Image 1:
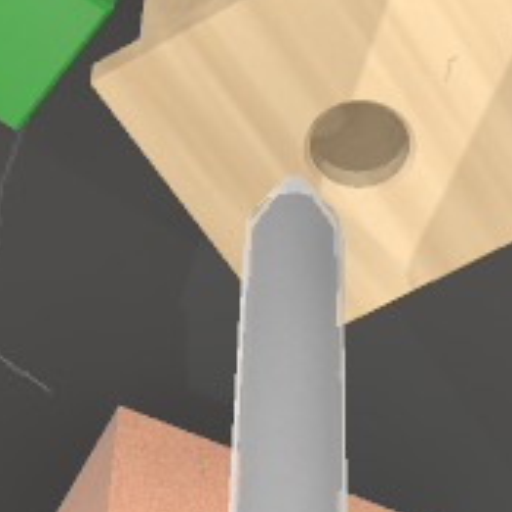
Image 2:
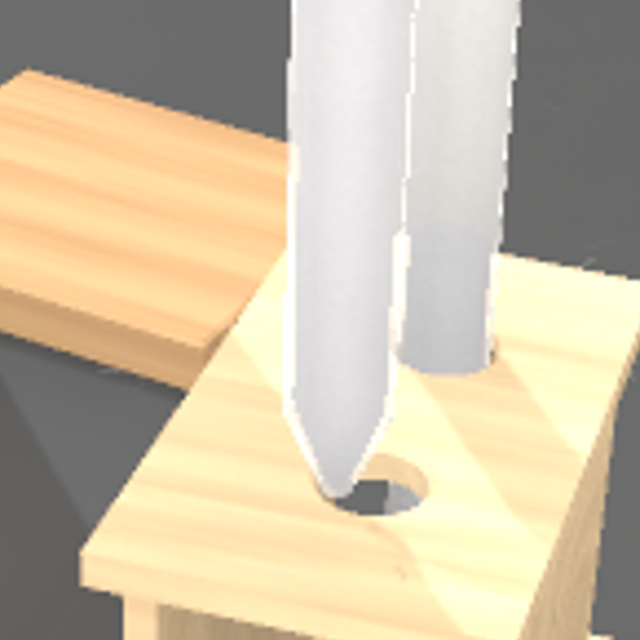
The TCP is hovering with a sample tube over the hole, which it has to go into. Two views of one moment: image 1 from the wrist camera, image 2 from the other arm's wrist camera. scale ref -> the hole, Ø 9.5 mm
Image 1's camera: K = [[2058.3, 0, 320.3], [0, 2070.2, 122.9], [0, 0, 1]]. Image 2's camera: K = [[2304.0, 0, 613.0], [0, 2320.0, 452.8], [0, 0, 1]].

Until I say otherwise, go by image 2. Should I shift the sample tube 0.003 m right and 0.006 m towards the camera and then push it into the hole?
Not yet. That move goes the wrong way. Move the sample tube 0.003 m right and 0.006 m away from the camera. Then guide it straight in.
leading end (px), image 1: (294,184)
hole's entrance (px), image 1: (359,149)
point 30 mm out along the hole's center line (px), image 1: (370,345)
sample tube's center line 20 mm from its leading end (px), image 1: (291,315)
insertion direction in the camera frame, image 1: [-0.01, -0.52, 0.85]
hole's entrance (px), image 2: (373,478)
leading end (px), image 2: (336,490)
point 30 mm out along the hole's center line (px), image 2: (389,164)
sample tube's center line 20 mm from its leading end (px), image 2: (344,282)
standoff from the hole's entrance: 0.003 m
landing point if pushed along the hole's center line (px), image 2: (335,517)
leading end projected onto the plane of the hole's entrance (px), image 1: (294,168)
